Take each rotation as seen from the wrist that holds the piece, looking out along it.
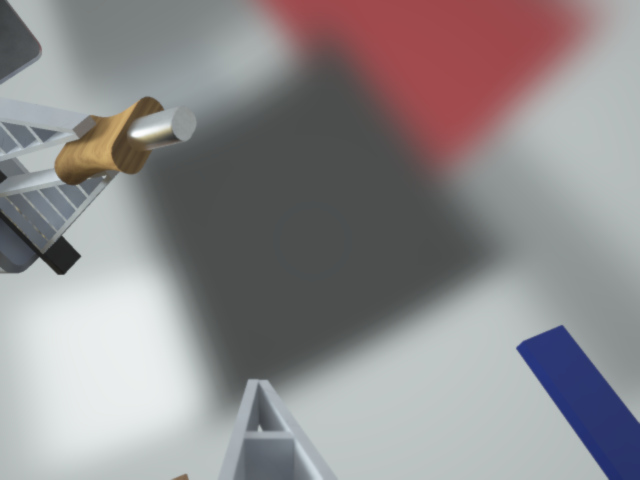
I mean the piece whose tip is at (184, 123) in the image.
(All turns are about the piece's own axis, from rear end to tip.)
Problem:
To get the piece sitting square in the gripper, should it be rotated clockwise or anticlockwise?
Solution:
Anticlockwise
